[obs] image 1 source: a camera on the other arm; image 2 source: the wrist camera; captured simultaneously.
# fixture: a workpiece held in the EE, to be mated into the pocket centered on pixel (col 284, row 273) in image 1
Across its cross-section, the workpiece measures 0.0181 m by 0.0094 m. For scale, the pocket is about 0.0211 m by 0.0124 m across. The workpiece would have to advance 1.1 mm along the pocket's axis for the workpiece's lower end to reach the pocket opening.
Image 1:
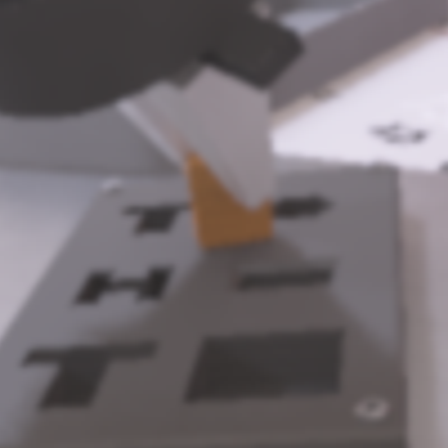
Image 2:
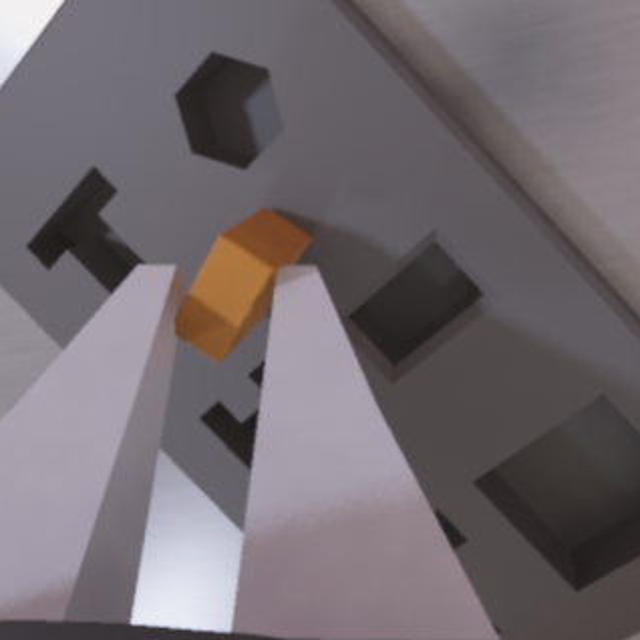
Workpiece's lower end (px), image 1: (234, 237)
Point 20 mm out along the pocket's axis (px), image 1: (275, 187)
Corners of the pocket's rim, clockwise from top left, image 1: (241, 266), (333, 260), (330, 281), (235, 287)
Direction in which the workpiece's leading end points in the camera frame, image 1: [0.12, 0.88, 0.46]
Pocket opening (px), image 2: (413, 309)
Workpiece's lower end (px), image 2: (264, 263)
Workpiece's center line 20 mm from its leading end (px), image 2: (221, 299)
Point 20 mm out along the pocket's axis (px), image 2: (396, 354)
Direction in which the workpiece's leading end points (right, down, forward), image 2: [0.22, -0.29, 0.93]
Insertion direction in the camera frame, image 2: [0.22, -0.29, 0.93]
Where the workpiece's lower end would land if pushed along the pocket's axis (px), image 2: (266, 262)
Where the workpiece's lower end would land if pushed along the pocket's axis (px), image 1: (235, 242)
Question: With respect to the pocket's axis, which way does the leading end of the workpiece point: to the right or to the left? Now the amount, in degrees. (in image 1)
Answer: 0 degrees
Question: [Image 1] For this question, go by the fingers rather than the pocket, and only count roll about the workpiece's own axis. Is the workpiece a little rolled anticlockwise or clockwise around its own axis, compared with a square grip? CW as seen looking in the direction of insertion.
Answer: Clockwise
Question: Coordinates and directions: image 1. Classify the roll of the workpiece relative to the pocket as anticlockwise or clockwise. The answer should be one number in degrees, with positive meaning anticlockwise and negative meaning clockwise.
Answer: 14
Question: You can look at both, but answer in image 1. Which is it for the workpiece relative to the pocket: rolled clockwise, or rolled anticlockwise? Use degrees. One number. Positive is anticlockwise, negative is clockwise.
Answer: 14
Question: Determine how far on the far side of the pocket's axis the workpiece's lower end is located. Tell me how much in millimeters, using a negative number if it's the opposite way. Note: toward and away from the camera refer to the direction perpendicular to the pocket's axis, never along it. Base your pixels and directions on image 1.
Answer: 24.8
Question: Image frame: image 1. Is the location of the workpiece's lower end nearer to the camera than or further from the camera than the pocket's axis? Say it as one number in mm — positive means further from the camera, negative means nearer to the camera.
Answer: 24.8
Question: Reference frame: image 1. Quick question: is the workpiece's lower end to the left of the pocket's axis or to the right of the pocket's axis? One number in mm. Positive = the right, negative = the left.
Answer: -10.6
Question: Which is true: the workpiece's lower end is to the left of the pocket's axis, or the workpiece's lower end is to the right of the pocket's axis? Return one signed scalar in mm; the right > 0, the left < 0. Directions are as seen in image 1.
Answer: -10.6
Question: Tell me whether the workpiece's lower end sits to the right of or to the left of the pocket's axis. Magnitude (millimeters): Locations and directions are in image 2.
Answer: Left, 26.1 mm
